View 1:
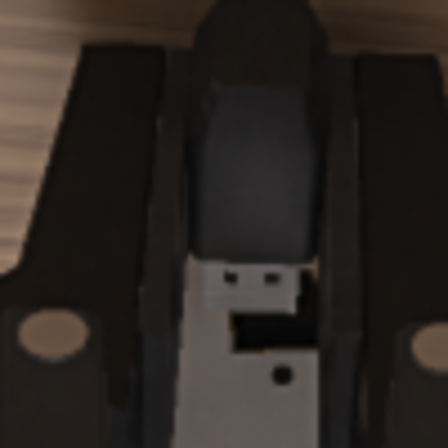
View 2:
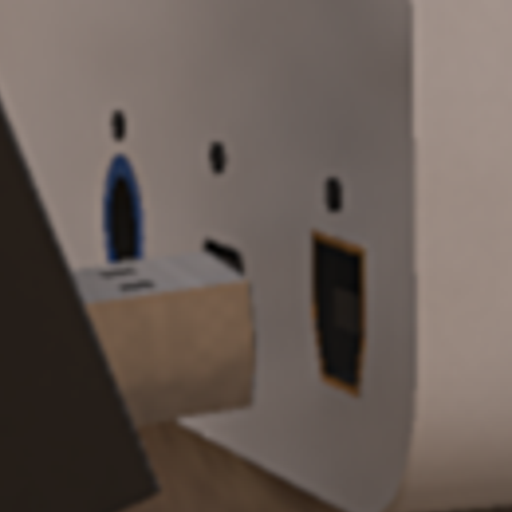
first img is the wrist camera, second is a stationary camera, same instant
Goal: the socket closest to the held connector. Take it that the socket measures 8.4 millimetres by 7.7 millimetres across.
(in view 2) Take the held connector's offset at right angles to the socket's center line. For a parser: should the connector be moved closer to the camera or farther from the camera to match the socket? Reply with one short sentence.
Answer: It should be moved farther from the camera.

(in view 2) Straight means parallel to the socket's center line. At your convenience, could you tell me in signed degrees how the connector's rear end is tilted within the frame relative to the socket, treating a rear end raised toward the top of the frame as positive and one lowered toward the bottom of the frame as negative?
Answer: -4°

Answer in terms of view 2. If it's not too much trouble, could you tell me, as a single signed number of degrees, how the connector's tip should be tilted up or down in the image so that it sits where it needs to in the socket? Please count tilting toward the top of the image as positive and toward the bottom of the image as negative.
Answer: -4°
